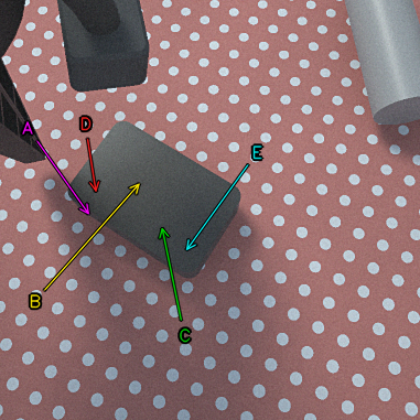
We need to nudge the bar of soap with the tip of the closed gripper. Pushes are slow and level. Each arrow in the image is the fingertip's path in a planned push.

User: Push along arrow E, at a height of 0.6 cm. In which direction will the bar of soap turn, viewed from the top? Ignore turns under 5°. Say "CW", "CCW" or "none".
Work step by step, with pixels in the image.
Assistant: The push goes from (247, 164) to (187, 249).
In the image, it goes mostly down.
The center of mass is at (155, 198).
The push's line passes right of the center of mass.
Pushing down, right of the center of mass, turns it clockwise.
Answer: CW
